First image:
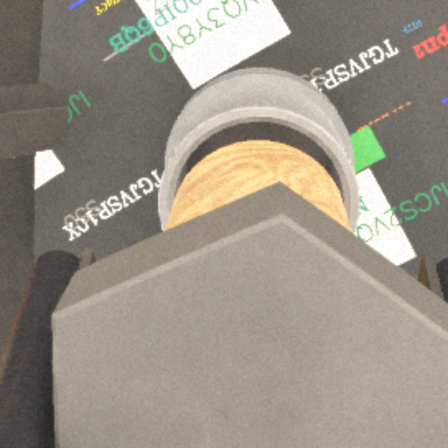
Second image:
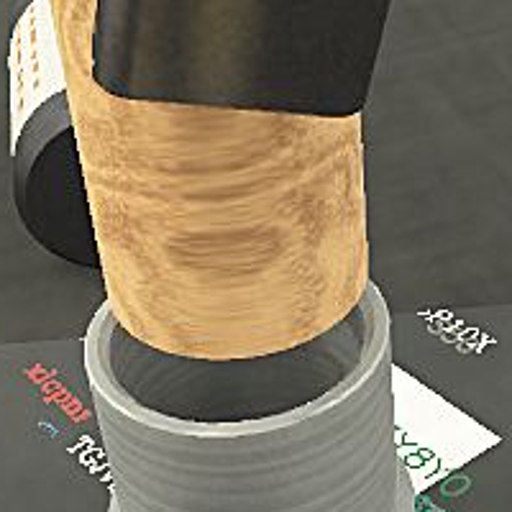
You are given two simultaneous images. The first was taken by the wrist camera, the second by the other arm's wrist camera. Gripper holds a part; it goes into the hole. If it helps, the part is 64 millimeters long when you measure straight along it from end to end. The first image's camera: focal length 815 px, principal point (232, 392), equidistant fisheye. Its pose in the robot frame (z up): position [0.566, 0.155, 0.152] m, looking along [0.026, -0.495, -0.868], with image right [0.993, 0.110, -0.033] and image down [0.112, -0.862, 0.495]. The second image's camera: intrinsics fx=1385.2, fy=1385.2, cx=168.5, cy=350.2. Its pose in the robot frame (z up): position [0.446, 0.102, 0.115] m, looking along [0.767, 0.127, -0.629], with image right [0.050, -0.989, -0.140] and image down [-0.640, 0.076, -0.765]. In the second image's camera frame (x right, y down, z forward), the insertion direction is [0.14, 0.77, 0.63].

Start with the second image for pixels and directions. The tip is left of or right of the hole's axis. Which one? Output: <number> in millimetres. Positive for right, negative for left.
1.1
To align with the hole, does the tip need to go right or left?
left
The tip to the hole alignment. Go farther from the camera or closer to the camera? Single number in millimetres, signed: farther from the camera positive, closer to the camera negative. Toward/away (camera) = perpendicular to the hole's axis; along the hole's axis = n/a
0.1
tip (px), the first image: (258, 225)
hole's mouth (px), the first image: (259, 206)
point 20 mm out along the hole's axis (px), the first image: (258, 244)
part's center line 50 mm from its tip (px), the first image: (256, 369)
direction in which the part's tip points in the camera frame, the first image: [0.03, -0.50, 0.86]
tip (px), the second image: (236, 275)
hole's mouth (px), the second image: (234, 328)
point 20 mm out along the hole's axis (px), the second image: (213, 182)
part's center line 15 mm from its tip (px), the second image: (222, 160)
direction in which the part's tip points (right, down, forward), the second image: [0.13, 0.77, 0.63]
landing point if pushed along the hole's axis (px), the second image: (243, 327)
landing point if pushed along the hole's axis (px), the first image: (258, 212)
